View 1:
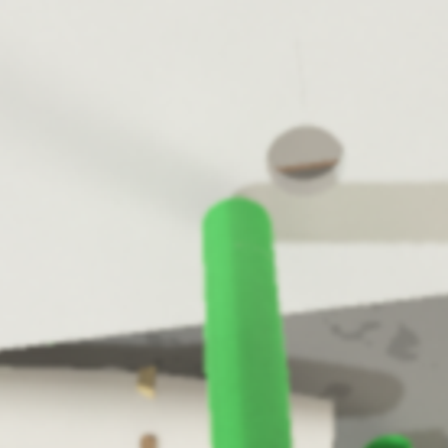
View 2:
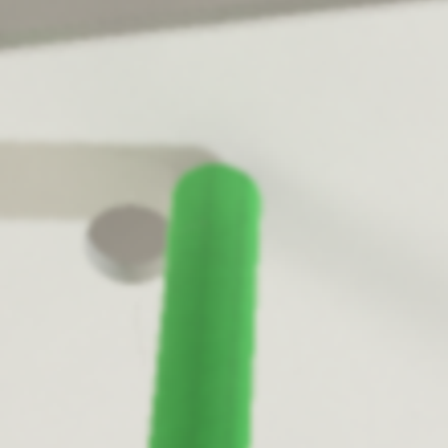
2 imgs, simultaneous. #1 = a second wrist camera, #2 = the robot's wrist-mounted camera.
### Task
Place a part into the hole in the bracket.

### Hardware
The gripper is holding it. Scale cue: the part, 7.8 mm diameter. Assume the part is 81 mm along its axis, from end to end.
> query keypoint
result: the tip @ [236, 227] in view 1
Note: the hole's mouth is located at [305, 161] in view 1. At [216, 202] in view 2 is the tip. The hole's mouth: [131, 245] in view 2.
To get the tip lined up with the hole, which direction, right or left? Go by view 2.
left

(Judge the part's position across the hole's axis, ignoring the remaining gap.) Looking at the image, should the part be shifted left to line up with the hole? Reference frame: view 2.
Yes

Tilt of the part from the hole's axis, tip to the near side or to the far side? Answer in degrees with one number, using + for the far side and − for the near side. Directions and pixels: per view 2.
0

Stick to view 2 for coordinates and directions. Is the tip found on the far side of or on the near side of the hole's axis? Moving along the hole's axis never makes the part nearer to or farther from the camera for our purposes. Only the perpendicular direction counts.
near side
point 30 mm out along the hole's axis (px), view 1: [315, 347]
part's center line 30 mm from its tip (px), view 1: [250, 418]
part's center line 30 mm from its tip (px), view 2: [199, 437]
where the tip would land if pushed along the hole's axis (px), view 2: [216, 184]
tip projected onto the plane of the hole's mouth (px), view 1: [236, 213]

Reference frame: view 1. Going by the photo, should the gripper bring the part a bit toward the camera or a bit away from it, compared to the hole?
A bit toward the camera, 6 mm.

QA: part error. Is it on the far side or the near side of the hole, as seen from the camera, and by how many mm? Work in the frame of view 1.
Far side, 6 mm

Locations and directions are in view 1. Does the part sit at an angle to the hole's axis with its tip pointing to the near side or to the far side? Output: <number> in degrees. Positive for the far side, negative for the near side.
0
